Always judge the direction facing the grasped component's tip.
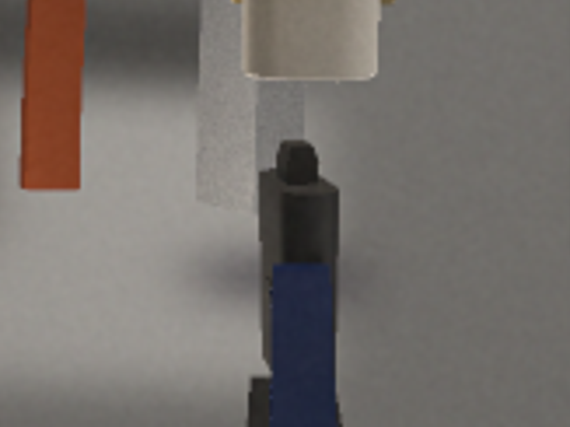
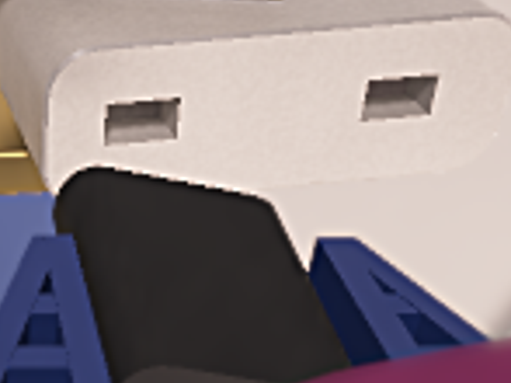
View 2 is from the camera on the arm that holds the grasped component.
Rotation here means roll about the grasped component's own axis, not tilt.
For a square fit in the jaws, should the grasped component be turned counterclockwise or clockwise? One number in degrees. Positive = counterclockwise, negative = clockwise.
-11
